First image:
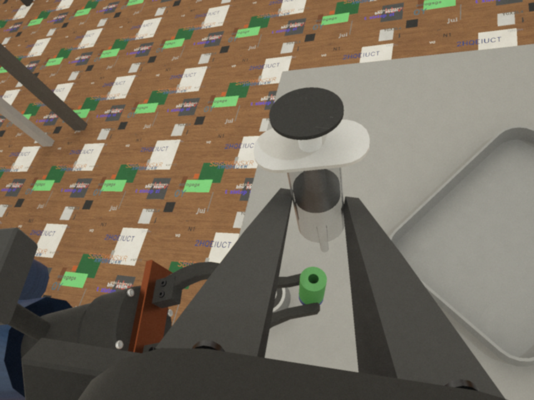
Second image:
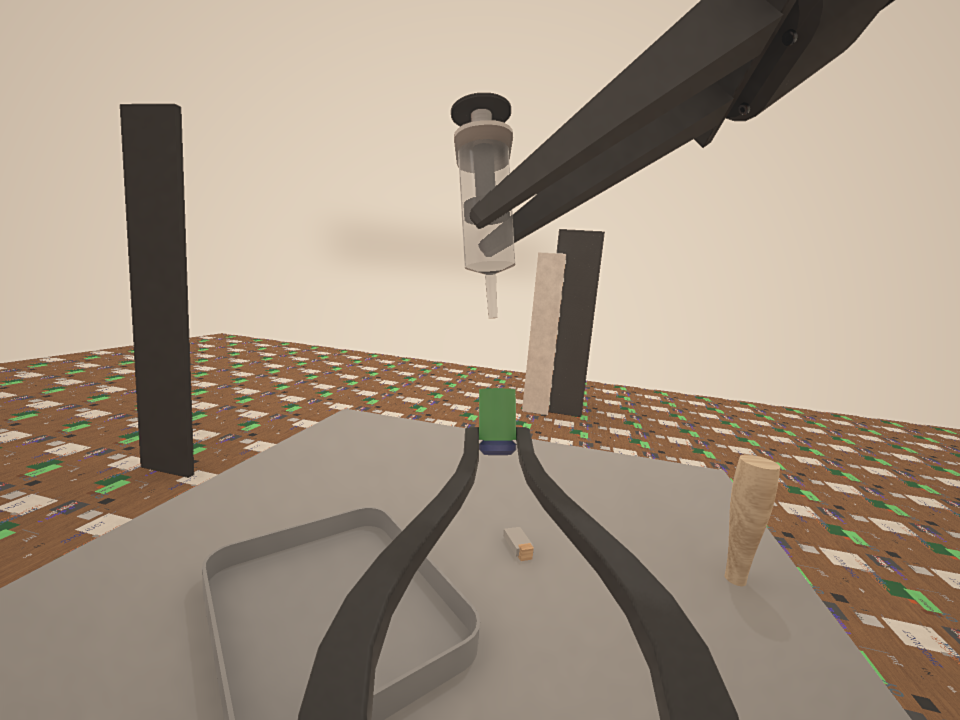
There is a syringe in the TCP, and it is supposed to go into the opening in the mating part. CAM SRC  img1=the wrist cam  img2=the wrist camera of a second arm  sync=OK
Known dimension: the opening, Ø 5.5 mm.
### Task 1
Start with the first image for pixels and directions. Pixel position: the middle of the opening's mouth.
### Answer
[313, 278]
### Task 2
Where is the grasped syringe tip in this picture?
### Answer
[324, 249]
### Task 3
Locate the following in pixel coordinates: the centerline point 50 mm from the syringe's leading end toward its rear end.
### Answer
[315, 178]
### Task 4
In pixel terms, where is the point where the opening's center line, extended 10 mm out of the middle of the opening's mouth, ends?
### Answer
[314, 269]
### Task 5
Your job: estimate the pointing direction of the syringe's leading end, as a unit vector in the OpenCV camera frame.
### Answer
[0.17, 0.62, 0.76]
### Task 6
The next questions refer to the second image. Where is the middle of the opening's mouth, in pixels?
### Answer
[497, 389]
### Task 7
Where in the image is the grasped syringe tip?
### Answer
[493, 318]
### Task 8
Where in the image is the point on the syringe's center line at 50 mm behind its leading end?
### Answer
[485, 193]
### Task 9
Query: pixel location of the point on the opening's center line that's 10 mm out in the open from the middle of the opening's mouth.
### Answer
[497, 363]
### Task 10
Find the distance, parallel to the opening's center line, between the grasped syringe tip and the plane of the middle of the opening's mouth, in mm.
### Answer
28.6 mm
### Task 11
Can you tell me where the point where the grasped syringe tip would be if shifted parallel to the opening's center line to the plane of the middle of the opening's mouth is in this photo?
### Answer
[493, 390]
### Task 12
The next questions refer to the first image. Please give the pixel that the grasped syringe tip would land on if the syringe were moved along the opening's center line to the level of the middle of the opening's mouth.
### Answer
[320, 276]
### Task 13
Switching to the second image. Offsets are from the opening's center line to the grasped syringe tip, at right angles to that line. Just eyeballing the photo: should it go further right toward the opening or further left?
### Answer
It should go further right.
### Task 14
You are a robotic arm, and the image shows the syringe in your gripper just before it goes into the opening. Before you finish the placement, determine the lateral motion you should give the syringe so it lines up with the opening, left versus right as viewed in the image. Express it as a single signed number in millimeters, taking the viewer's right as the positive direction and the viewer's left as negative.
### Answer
+1.5 mm
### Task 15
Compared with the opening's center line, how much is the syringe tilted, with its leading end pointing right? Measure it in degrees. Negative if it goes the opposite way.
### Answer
3
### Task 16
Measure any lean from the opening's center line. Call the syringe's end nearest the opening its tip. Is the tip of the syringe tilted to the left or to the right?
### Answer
The tip is tilted to the right.
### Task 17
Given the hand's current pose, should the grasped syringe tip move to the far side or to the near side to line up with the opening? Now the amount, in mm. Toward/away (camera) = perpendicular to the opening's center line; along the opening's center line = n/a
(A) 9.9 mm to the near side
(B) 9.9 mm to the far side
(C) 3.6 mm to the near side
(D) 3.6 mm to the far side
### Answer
C
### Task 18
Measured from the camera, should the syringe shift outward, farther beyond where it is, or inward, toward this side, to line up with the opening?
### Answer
Inward
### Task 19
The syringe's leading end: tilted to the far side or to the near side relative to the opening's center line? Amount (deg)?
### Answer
Far side, 9°
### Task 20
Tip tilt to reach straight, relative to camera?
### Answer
9° toward the camera.
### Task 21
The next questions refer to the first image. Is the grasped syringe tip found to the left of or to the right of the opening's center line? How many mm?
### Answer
Right, 3.4 mm
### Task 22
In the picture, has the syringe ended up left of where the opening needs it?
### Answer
No
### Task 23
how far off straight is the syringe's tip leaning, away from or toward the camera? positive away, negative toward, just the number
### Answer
-2°
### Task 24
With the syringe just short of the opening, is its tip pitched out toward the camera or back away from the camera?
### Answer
Out toward the camera
